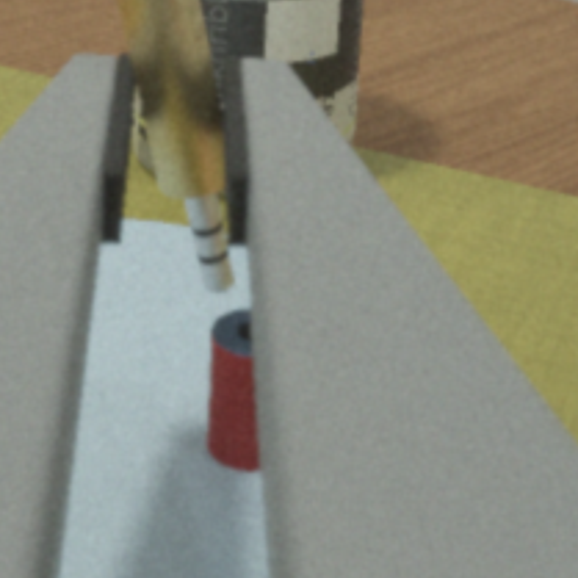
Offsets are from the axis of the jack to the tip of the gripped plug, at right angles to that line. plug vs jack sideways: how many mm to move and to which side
4.1 mm, right
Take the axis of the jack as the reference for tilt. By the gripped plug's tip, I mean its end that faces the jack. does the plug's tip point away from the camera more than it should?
yes
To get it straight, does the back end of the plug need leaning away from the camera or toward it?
Away from the camera
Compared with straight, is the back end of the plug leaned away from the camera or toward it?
Toward the camera
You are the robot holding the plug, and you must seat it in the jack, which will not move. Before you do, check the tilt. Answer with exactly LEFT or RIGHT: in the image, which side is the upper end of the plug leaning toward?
LEFT
